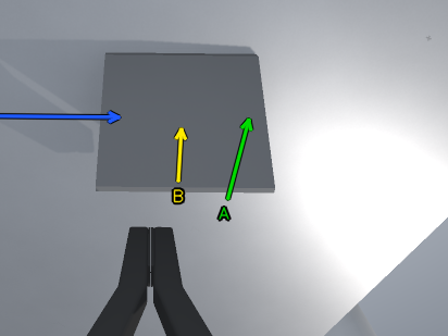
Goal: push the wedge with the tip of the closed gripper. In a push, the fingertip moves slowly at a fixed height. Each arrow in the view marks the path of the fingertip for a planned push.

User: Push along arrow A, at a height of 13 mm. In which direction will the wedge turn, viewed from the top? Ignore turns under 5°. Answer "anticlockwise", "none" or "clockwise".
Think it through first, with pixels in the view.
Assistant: The push goes from [227, 198] to [248, 119].
In the view, it goes mostly up.
The center of mass is at [181, 121].
The push's line passes right of the center of mass.
Pushing up, right of the center of mass, turns it counterclockwise.
Answer: anticlockwise
